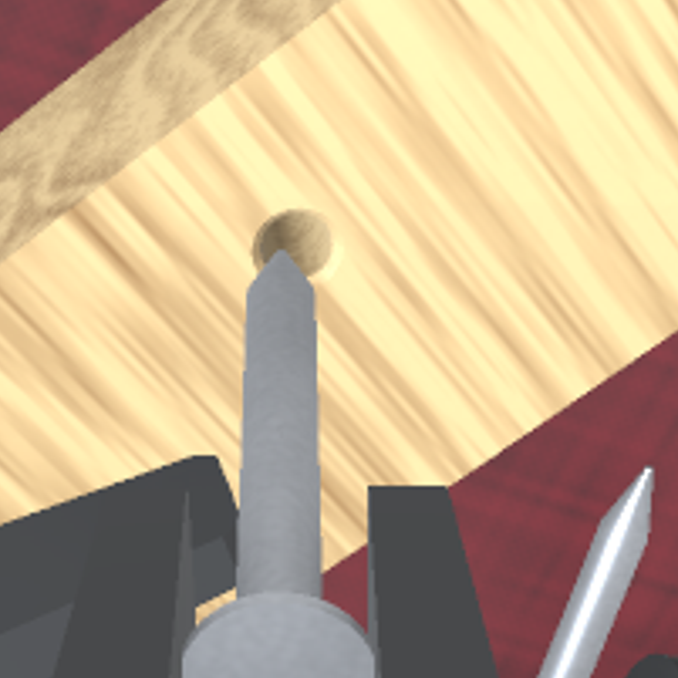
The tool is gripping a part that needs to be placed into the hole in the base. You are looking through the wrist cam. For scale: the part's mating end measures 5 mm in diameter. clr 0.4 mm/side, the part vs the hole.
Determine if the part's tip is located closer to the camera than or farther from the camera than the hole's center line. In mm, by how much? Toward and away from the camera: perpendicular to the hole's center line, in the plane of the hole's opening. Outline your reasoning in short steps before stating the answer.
Leading end at [281, 253], hole at [297, 250]
Gap along the axis ≈ 6.5 mm
Pushed straight in, it lands at [271, 214]
Its miss has a component of 41.4 px closer to the camera
Scale that way ≈ 11.71 px/mm
Offset = 41.4 / 11.71 = 3.5 mm
Answer: closer, 3.5 mm
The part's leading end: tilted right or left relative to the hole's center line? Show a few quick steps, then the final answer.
Leading end at [281, 253]
50 mm back along its center line: [279, 653]
If it were straight, that would be at [381, 666]
The difference has a component of 95.9 px left
At about 18.0 px/mm, that's 95.9 / 18.0 = 5.3 mm
Its tail end leans asin(5.3 / 50) = 6° that way, so its leading end points right
Answer: right
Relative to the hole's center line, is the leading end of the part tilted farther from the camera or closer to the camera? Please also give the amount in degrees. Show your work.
Leading end at [281, 253]
50 mm back along its center line: [279, 653]
If it were straight, that would be at [381, 666]
The difference has a component of 34.0 px closer to the camera
At about 14.06 px/mm, that's 34.0 / 14.06 = 2.4 mm
Its tail end leans asin(2.4 / 50) = 3° that way, so its leading end points farther from the camera
Answer: farther, 3 degrees
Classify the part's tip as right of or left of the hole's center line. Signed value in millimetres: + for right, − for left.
-1.3
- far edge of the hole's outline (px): [305, 282]
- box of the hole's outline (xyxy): [260, 216, 334, 283]
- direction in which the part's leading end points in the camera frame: [-0.03, -0.59, 0.81]
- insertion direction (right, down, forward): [-0.14, -0.60, 0.79]
